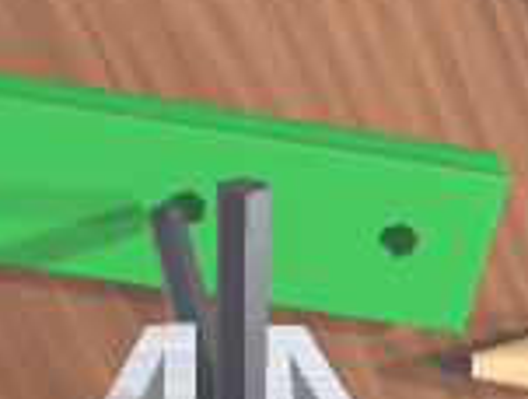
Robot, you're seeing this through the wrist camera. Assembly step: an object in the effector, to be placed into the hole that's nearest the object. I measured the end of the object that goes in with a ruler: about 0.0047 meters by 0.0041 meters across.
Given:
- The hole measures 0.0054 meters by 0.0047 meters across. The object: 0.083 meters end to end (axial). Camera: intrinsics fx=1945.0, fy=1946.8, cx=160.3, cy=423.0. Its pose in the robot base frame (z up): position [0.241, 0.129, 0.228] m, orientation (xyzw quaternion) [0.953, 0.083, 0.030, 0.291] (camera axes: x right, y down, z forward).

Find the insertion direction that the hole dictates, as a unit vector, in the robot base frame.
[0.00, 0.00, -1.00]

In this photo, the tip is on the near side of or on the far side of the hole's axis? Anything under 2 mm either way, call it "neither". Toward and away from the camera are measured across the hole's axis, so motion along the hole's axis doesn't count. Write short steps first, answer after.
Tip at (165, 218), hole at (186, 208)
Gap along the axis ≈ 2.9 mm
Pushed straight in, it lands at (165, 207)
Its miss has a component of 1.6 px to the near side
Scale that way ≈ 7.01 px/mm
Offset = 1.6 / 7.01 = 0.2 mm
Answer: neither

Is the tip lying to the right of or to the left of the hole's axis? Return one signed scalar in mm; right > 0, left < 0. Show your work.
Tip at (165, 218), hole at (186, 208)
Gap along the axis ≈ 2.9 mm
Pushed straight in, it lands at (165, 207)
Its miss has a component of 20.9 px left
Scale that way ≈ 7.86 px/mm
Offset = 20.9 / 7.86 = 2.7 mm
Answer: -2.7

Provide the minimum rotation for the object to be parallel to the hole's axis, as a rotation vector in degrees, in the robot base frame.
[11, -2, 0]

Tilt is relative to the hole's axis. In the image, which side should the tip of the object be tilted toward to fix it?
Right

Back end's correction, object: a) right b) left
b

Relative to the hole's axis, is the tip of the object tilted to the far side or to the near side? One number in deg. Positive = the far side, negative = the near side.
10

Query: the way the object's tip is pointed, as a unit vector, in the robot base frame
[-0.04, -0.19, -0.98]
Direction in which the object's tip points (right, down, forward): [-0.08, -0.40, 0.91]
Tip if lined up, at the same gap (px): (186, 219)
